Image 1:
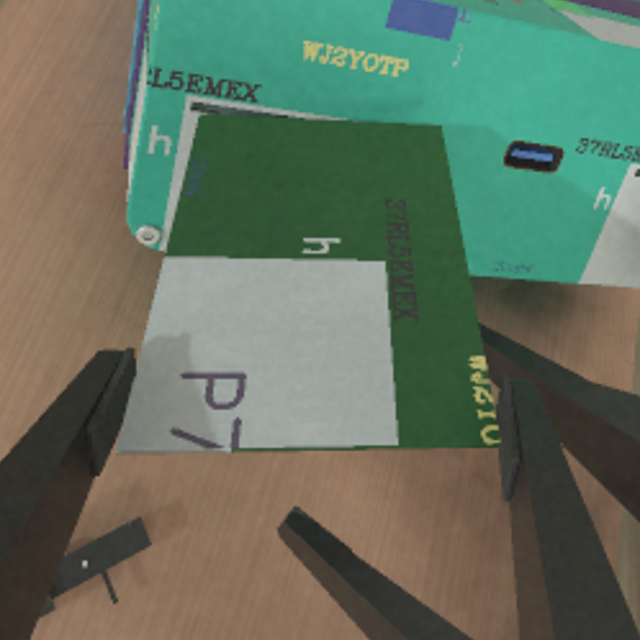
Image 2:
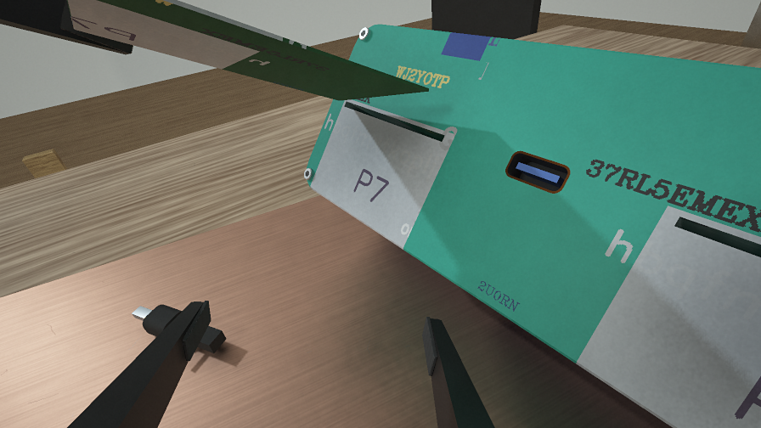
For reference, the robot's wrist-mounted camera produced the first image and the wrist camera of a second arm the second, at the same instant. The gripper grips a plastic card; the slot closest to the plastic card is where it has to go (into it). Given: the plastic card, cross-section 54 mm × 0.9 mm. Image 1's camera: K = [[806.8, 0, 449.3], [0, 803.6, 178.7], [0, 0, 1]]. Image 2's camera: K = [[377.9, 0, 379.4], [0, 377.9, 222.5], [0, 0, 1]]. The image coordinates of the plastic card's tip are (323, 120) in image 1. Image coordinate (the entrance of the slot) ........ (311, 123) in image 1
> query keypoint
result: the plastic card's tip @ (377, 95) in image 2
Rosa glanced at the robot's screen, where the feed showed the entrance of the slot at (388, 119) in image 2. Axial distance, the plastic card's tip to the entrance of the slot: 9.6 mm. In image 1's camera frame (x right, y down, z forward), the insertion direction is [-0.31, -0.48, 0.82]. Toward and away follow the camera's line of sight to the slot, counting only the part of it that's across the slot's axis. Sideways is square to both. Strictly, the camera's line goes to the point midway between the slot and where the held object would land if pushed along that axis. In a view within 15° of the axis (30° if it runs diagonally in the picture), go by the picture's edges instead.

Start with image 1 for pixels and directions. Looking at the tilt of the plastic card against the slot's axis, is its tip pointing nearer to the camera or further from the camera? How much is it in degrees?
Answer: 4.3° nearer

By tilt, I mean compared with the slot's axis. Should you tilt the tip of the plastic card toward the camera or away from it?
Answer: away

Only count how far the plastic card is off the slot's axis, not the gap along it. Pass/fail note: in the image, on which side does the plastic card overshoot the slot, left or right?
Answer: Right

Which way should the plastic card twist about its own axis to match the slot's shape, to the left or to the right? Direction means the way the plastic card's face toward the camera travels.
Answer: right

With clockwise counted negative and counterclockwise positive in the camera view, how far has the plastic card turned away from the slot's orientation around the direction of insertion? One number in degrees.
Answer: +11.8°

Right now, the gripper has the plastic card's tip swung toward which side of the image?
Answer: Right

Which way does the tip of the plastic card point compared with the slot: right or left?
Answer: Right

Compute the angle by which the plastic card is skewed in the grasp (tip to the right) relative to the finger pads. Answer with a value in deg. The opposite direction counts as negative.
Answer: -6.1

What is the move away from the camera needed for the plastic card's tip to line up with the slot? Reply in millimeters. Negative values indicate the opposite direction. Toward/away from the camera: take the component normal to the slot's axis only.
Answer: 4

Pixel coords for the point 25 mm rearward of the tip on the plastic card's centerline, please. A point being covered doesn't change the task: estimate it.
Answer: (322, 188)

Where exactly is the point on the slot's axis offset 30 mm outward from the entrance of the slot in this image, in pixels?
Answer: (334, 184)

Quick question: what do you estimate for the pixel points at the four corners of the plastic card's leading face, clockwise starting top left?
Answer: (206, 113), (435, 124), (435, 127), (206, 116)

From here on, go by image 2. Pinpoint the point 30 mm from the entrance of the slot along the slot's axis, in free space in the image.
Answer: (329, 86)

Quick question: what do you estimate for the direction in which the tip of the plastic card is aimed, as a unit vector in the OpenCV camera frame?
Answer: [0.80, 0.04, 0.60]

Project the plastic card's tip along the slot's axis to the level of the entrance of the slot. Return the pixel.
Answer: (394, 105)

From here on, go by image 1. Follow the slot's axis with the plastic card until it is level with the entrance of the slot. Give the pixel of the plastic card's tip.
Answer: (316, 103)

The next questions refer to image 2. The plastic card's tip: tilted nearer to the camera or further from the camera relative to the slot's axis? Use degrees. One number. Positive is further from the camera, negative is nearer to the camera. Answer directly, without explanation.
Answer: -7.1

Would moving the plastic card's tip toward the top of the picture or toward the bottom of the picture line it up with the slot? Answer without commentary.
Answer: down
